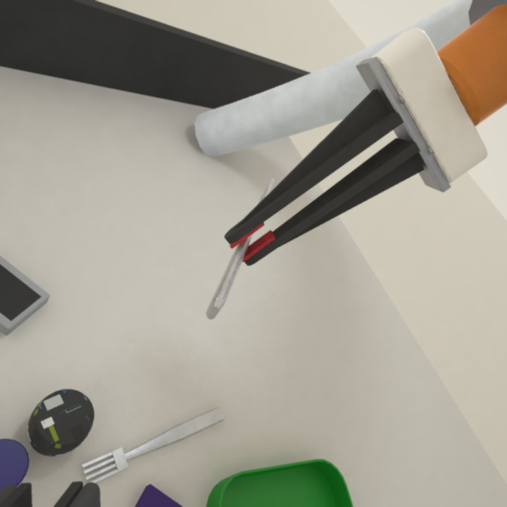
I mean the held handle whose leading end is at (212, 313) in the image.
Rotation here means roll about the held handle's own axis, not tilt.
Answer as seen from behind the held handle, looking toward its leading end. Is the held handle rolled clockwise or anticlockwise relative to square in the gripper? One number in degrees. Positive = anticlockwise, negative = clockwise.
-24

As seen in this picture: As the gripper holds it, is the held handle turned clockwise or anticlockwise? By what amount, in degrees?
24° anticlockwise

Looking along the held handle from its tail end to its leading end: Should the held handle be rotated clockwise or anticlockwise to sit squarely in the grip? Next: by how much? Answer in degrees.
24° anticlockwise
